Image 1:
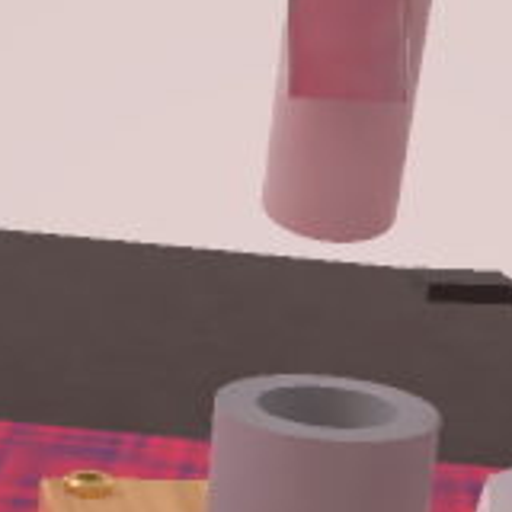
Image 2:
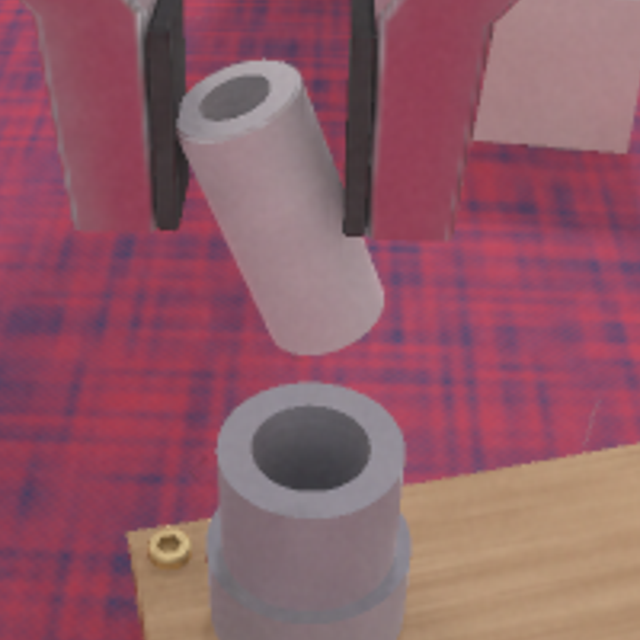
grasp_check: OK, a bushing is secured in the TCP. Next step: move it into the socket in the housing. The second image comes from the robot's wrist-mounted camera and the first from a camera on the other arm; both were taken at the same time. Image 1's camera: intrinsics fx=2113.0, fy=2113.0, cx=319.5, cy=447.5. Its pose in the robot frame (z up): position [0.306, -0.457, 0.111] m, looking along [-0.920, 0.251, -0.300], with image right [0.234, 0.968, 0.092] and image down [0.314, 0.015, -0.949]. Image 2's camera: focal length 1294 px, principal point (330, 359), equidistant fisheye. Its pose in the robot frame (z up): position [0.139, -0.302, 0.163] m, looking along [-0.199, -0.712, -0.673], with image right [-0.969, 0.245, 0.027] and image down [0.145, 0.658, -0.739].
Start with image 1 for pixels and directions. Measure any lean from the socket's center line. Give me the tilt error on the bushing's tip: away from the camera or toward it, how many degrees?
Away from the camera, 18.9°
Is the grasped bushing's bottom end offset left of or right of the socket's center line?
Left
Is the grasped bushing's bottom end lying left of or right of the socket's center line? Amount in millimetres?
Left, 1.7 mm
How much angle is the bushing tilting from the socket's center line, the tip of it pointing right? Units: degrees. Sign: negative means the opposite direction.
-2.4
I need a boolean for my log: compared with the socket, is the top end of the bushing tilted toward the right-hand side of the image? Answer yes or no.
yes
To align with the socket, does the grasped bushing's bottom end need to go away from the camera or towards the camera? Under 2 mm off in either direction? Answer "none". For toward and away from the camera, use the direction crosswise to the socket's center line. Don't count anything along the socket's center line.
none
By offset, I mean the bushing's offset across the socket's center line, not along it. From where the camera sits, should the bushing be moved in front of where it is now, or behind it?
in front
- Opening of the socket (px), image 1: (327, 406)
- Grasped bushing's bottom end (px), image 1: (328, 206)
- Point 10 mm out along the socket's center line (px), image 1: (337, 308)
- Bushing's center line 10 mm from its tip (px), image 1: (342, 114)
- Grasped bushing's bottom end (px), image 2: (326, 311)
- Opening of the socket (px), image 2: (311, 447)
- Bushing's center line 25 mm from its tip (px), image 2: (248, 130)
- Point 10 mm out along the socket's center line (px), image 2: (312, 386)
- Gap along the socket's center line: 19.7 mm
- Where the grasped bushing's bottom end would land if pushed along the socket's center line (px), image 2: (322, 437)
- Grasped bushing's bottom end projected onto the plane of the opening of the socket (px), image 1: (310, 401)
